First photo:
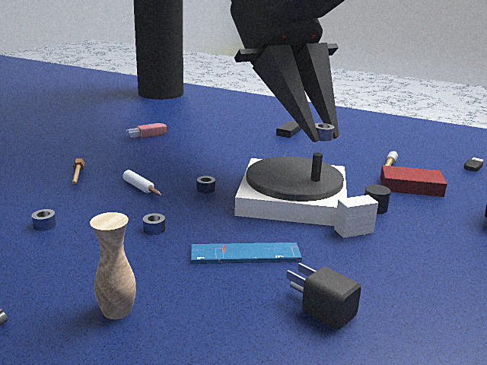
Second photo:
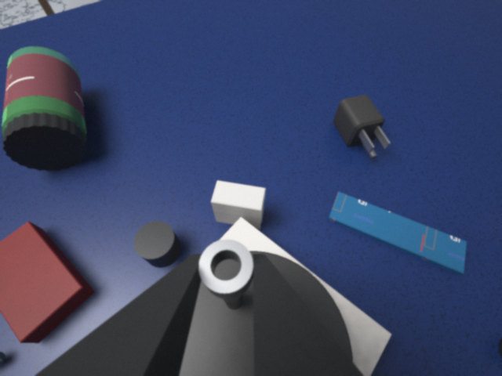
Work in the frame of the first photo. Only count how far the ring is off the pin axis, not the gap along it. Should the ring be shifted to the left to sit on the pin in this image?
Yes
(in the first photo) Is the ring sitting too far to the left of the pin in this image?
No
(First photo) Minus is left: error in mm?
2.4 mm
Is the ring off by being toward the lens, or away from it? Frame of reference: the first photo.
Toward the lens, 2.7 mm.
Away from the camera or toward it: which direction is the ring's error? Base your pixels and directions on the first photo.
Toward the camera.
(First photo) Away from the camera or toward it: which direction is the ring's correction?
Away from the camera.
